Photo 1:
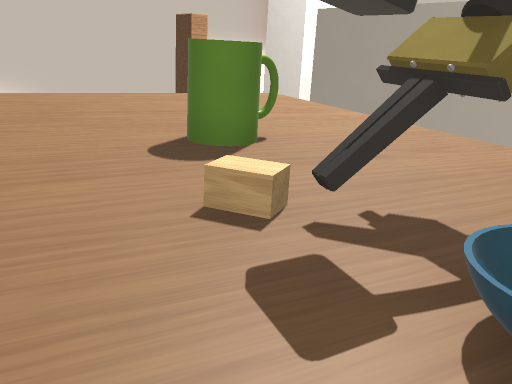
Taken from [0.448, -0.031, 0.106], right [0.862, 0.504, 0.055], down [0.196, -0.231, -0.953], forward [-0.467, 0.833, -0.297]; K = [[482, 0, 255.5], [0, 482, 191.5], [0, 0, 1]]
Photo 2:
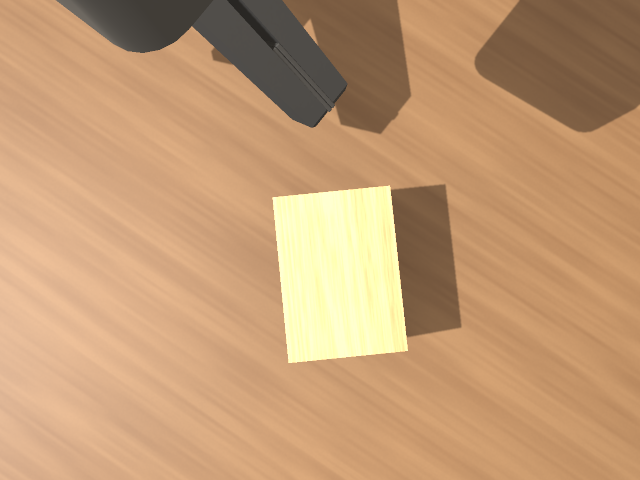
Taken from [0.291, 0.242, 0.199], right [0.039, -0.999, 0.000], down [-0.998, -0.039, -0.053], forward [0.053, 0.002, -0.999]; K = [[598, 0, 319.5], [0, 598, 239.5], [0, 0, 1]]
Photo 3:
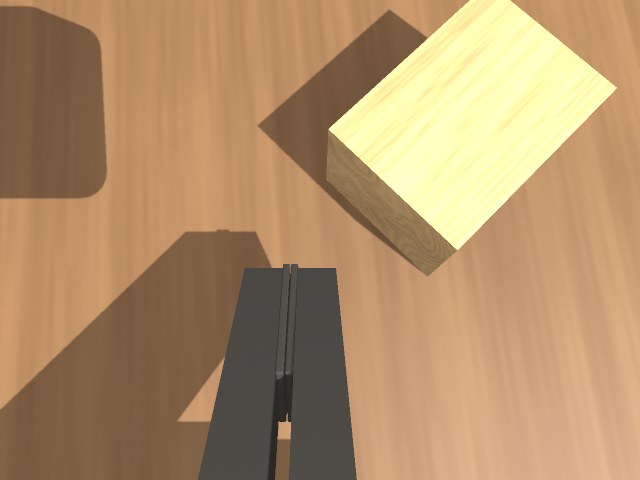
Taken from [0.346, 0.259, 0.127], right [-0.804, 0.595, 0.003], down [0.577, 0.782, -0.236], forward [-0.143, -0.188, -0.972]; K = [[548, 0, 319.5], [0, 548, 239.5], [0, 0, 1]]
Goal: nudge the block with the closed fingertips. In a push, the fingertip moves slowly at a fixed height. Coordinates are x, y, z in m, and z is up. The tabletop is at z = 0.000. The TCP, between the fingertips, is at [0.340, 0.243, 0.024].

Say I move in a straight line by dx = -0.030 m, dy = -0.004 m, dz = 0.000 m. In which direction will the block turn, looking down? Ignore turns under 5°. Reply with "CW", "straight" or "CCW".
straight
